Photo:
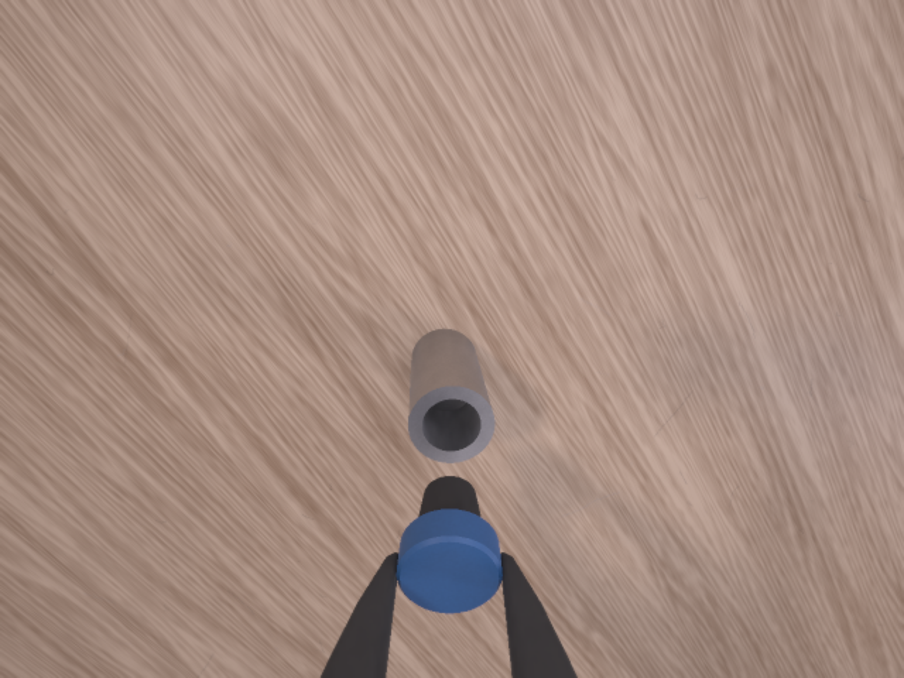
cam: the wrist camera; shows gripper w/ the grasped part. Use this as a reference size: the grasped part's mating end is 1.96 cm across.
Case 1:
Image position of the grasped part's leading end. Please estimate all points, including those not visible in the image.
(449, 497)
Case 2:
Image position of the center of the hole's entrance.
(451, 425)
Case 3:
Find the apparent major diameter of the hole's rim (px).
59 px
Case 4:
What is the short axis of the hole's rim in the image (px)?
52 px
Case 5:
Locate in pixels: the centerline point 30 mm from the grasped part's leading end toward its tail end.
(449, 577)
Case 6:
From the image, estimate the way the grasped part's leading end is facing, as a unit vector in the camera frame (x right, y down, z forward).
[0.00, -0.40, 0.92]
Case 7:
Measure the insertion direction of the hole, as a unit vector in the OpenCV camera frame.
[-0.06, -0.33, 0.94]
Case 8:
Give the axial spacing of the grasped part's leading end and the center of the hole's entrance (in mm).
19.6 mm
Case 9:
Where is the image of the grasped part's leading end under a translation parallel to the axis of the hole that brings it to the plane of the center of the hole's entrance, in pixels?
(446, 461)
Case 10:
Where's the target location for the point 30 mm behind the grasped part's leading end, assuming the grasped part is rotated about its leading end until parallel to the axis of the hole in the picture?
(456, 571)
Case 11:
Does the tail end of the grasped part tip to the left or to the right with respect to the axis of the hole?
left
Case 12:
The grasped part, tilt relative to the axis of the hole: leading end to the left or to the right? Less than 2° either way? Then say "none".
right
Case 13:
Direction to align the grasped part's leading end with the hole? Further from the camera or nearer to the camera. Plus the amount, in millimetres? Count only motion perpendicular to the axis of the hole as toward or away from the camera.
nearer, 14.0 mm
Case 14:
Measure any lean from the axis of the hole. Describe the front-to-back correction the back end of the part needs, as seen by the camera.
Leaning toward the camera
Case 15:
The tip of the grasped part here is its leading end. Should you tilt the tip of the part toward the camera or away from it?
away
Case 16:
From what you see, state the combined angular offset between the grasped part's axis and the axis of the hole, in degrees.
5°
